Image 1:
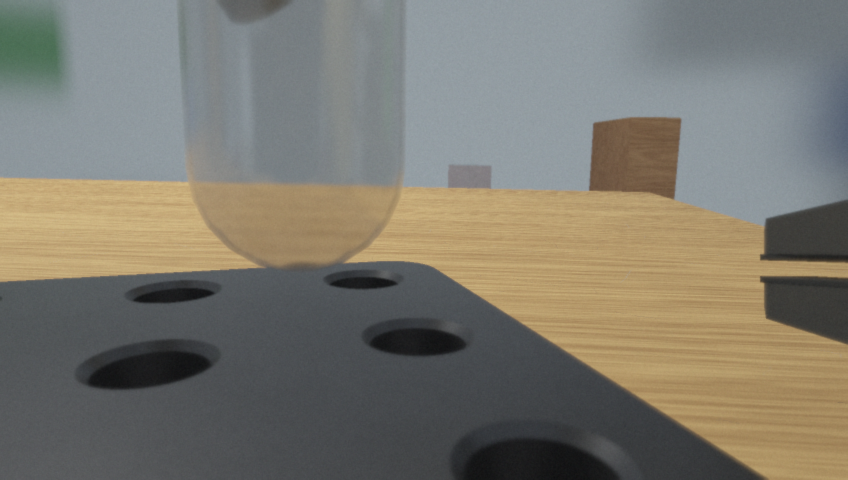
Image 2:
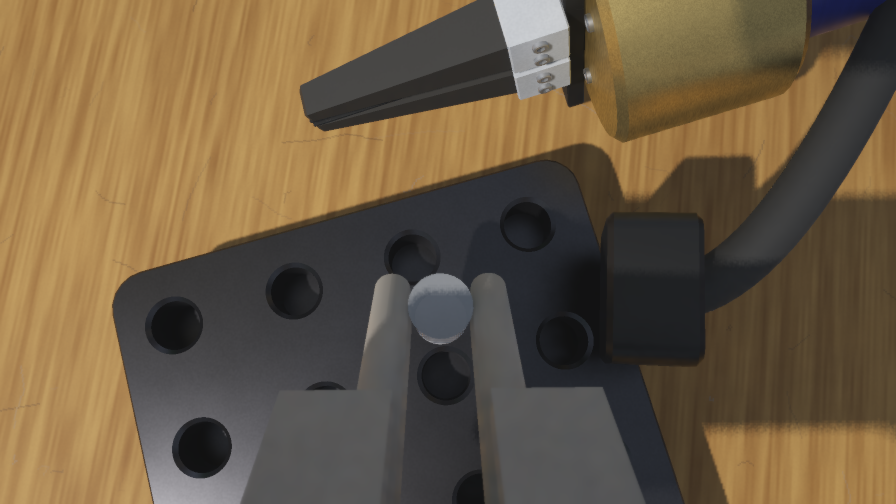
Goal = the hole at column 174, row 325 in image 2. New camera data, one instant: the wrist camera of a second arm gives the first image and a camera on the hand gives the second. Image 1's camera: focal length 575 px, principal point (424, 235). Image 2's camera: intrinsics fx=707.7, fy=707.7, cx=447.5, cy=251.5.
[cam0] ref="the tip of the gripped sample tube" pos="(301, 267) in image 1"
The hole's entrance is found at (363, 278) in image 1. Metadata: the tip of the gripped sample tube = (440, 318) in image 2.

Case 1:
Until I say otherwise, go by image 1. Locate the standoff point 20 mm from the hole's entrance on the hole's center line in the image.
(363, 187)

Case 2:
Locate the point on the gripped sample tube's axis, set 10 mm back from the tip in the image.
(298, 125)

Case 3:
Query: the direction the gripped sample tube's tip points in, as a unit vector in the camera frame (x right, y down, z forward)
[-0.02, 0.99, 0.17]

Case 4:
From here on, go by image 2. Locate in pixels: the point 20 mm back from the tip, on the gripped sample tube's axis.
(440, 313)

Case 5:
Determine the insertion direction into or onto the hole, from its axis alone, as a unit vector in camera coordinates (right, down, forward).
[-0.01, 0.17, 0.99]

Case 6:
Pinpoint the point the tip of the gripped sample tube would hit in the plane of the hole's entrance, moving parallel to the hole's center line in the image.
(440, 323)

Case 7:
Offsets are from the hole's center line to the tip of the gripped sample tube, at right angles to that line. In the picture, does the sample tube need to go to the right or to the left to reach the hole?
It needs to go to the left.

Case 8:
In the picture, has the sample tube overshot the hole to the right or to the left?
It has overshot to the right.

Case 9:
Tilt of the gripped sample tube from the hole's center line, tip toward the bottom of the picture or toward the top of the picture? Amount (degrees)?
0 degrees

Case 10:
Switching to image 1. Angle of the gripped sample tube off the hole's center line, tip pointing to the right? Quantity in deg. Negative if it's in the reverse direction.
0

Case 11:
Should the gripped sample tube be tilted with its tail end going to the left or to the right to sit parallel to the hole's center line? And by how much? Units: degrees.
0 degrees
